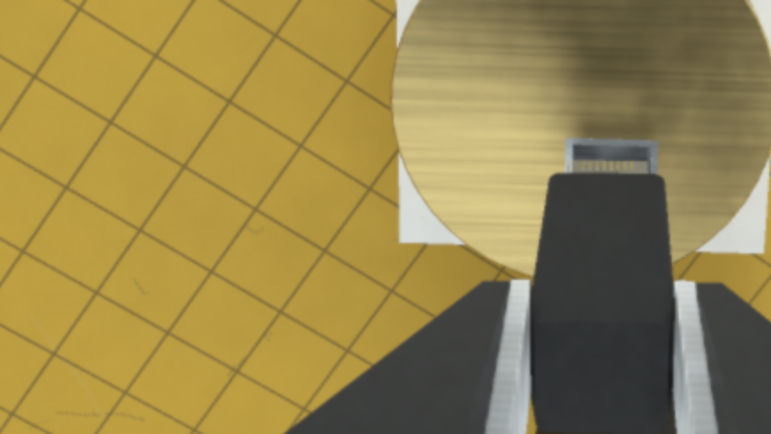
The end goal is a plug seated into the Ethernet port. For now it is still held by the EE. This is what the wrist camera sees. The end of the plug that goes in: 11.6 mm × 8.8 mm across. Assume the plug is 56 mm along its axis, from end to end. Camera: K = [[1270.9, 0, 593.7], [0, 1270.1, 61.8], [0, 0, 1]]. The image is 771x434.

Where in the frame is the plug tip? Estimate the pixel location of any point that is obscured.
(607, 181)
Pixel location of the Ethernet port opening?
(611, 167)
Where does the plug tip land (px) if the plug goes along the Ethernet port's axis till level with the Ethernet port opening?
(608, 156)
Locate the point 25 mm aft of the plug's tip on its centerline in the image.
(605, 253)
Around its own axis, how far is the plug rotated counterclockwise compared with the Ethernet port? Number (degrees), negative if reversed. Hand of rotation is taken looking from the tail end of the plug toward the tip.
+1
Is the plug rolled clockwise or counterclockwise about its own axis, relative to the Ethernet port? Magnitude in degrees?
1 degree counterclockwise
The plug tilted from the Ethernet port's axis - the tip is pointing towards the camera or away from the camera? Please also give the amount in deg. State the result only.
1 degree towards
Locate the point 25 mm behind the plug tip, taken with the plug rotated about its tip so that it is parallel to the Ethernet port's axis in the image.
(606, 250)
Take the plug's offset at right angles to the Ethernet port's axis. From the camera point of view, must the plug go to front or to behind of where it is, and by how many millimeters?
To behind, 1.8 mm
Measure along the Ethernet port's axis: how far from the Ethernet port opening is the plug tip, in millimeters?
10.6 mm
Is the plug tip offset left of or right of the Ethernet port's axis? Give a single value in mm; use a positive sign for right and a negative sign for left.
-0.5
